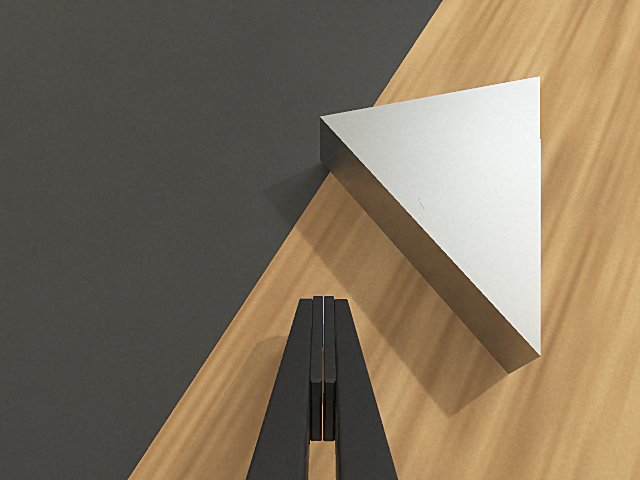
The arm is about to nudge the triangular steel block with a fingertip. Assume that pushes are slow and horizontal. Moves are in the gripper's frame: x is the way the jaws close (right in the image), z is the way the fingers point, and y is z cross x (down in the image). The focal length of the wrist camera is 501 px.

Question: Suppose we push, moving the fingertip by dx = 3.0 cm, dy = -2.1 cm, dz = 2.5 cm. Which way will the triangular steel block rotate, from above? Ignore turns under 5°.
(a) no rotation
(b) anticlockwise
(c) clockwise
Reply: a

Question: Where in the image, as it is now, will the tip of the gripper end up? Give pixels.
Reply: (436, 206)

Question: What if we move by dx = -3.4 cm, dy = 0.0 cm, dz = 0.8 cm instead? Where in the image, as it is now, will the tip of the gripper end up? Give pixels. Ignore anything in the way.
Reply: (190, 302)
